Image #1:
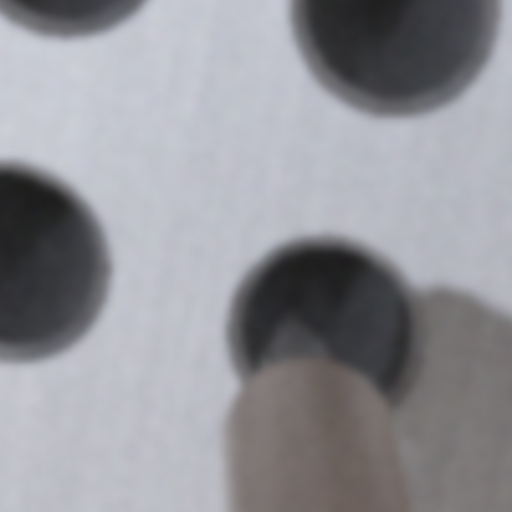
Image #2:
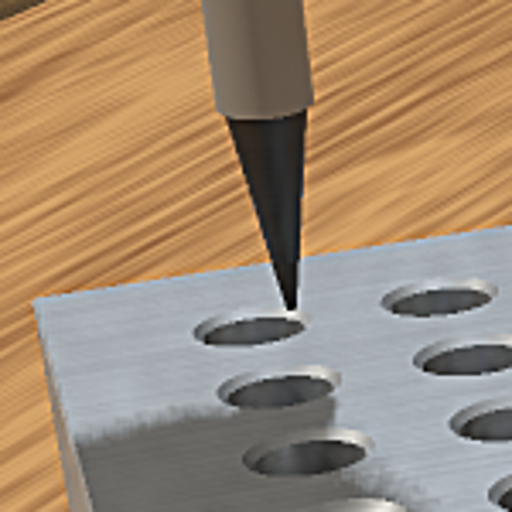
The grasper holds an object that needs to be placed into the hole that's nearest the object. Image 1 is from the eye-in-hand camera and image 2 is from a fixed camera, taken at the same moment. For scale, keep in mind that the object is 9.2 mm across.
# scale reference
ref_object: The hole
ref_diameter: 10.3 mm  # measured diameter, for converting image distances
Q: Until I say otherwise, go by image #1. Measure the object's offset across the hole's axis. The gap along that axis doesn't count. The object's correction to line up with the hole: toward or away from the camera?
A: Away
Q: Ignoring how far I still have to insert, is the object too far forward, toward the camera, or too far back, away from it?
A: It's too far forward.
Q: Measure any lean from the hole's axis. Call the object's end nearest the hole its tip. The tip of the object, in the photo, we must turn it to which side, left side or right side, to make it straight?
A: right
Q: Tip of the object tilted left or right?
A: Left
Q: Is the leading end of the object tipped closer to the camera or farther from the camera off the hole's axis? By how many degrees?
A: 0 degrees
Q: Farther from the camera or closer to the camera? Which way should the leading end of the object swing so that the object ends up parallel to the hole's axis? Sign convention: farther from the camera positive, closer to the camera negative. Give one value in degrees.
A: 0
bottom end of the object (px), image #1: [290, 320]
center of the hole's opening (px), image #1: [326, 335]
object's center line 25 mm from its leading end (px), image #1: [312, 474]
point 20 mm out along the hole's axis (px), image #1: [320, 450]
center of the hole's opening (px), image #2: [279, 386]
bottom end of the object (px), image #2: [291, 308]
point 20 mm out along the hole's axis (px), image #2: [248, 184]
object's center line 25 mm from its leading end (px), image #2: [259, 56]
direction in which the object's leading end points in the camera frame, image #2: [0.04, 0.87, 0.49]
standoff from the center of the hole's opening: 6.6 mm
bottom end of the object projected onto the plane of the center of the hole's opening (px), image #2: [301, 373]
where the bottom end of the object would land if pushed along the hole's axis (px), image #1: [293, 285]
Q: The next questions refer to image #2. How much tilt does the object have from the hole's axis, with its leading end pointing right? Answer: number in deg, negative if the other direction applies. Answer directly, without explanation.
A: -1
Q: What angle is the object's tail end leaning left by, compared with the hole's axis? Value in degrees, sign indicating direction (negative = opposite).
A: -1
